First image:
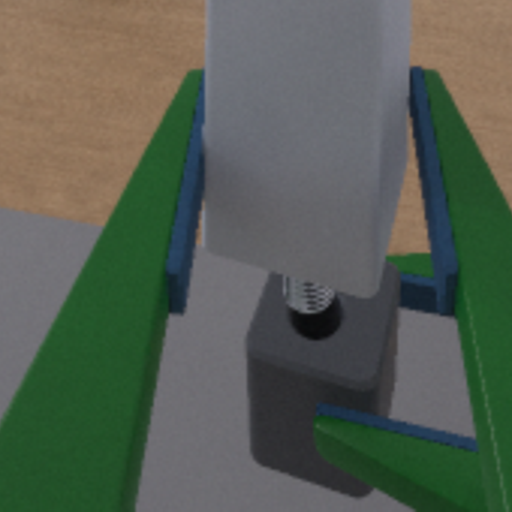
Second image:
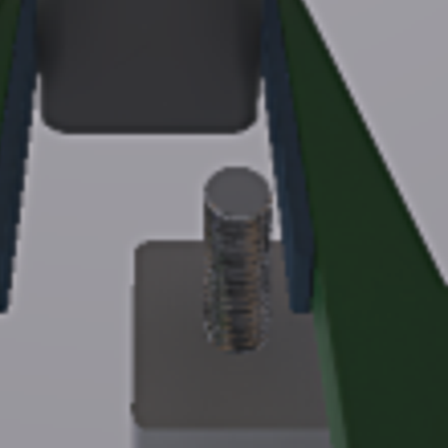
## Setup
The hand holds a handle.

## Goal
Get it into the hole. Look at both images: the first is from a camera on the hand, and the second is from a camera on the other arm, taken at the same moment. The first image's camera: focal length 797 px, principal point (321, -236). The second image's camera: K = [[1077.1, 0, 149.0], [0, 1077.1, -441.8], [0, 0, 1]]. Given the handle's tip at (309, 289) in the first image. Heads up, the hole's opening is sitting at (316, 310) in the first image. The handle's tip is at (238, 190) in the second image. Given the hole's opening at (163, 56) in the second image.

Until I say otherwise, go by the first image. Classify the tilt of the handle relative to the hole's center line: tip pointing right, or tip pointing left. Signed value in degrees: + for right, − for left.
-1
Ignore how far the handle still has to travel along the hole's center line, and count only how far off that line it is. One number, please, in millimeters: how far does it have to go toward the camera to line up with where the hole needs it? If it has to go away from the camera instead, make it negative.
-11 mm
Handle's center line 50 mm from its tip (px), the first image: (313, 79)
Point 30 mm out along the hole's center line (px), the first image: (317, 203)
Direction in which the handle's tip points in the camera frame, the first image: [-0.02, 0.94, 0.35]
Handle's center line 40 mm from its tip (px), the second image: (234, 418)
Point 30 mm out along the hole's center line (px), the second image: (163, 236)
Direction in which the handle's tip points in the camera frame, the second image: [0.00, -0.98, -0.20]
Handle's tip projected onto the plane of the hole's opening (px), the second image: (240, 64)
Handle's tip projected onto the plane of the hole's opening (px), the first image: (309, 363)
